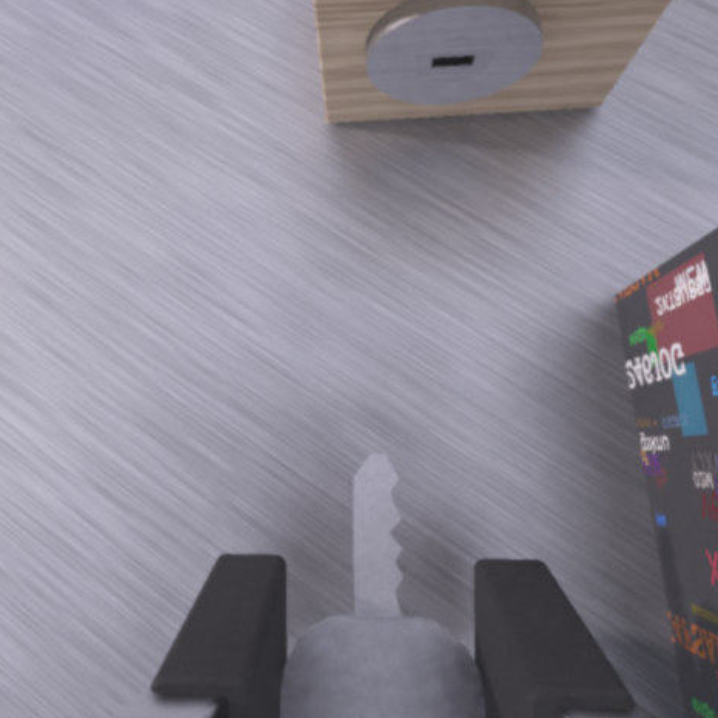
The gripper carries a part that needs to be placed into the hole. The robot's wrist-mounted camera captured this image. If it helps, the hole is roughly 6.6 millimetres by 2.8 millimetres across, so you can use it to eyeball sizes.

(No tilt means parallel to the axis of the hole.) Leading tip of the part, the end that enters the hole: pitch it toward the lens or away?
Toward the lens
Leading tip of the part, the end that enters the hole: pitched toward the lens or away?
Away
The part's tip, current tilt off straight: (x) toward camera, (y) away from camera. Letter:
y
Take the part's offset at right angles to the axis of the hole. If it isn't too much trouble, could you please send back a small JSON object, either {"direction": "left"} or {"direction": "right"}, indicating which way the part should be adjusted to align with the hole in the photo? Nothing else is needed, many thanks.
{"direction": "right"}
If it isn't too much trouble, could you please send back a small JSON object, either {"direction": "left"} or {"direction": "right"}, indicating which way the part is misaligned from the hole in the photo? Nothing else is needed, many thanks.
{"direction": "left"}
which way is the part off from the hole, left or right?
left
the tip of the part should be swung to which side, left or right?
left
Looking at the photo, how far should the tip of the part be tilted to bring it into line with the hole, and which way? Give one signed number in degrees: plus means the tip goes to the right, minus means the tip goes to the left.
-1.9°
